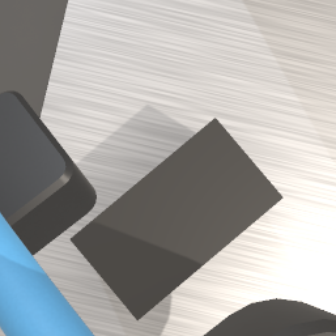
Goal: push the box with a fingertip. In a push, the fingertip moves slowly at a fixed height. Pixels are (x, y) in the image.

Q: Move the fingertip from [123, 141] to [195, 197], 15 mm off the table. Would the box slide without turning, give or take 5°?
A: No
